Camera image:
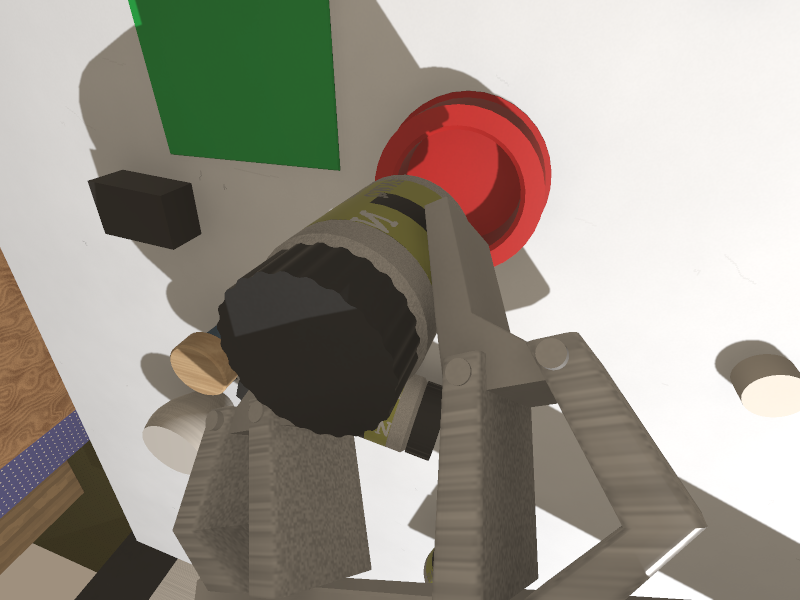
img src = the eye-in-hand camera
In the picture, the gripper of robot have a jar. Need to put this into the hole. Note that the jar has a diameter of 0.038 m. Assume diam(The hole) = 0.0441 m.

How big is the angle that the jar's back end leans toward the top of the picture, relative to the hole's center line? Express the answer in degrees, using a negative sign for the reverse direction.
1

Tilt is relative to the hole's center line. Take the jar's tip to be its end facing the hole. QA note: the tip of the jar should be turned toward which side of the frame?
Left

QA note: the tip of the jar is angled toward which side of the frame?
Right

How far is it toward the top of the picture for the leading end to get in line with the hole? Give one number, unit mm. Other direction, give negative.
2.3

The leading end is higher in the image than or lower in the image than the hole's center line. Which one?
lower
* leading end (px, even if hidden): [409, 239]
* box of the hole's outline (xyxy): [394, 130, 520, 255]
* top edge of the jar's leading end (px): [410, 180]
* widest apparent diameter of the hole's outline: 127 px
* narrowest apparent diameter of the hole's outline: 123 px
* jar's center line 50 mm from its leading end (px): [327, 334]
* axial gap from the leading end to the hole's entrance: 33.3 mm
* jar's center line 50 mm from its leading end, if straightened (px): [339, 340]
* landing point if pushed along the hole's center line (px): [434, 202]
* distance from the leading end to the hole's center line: 7.5 mm
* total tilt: 3°
